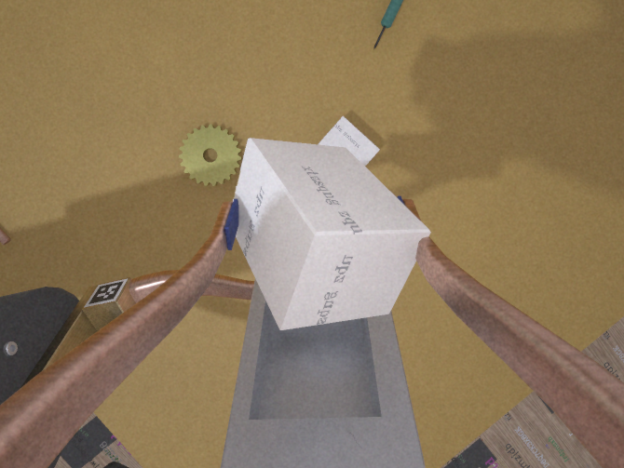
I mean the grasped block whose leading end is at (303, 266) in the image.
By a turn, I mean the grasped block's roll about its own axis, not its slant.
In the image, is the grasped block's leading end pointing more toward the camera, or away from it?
away
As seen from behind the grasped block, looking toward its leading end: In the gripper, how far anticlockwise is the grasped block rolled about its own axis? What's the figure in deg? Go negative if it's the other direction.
26
